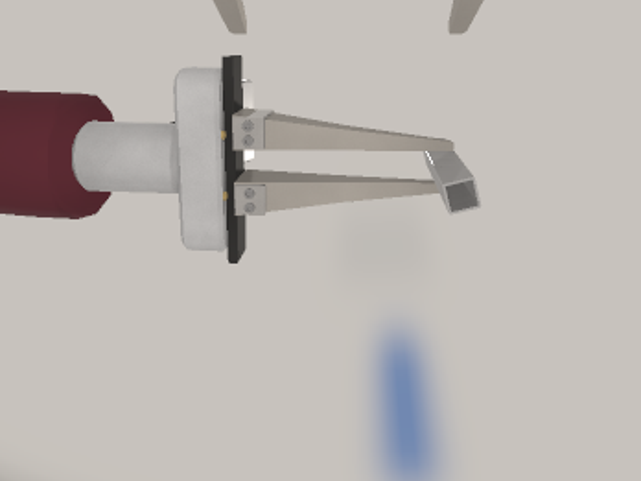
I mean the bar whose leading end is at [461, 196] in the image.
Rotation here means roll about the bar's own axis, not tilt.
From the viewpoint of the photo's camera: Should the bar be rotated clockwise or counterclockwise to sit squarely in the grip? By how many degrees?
16 deg clockwise
